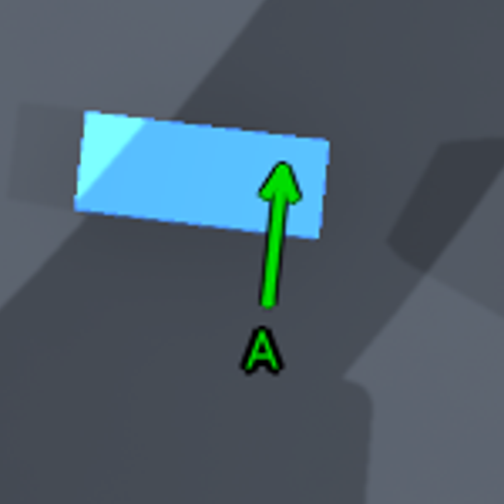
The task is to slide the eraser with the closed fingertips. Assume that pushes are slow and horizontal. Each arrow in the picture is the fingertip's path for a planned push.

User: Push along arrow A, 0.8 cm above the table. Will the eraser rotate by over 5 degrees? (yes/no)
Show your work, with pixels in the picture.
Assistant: The push goes from (267, 302) to (282, 169).
In the picture, it goes mostly up.
The center of mass is at (200, 176).
The push's line passes right of the center of mass.
Pushing up, right of the center of mass, turns it counterclockwise.
Answer: yes
